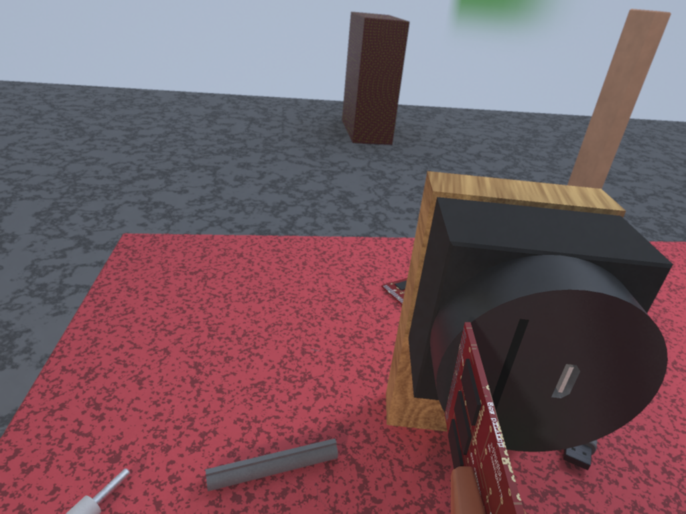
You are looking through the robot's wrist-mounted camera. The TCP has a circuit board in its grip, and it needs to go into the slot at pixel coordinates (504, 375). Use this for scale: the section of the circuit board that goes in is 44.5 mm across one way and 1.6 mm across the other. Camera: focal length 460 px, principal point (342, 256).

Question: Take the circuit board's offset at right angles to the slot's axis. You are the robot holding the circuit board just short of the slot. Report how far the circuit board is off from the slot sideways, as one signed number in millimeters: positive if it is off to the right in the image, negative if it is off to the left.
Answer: -14.2 mm
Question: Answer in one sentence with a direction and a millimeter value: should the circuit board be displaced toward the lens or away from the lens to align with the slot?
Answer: It should be displaced 9.3 mm away from the lens.
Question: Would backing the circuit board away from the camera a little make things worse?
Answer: No
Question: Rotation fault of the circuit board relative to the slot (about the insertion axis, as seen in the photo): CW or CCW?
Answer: CCW
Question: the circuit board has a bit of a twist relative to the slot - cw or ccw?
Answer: ccw
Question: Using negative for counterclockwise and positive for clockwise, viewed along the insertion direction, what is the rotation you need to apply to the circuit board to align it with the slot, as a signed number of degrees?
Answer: +5°
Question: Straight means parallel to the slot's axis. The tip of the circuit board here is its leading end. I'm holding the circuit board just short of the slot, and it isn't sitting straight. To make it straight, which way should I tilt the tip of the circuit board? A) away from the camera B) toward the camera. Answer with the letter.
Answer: A
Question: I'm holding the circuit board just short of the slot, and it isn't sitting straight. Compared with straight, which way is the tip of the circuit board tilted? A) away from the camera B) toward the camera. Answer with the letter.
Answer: B
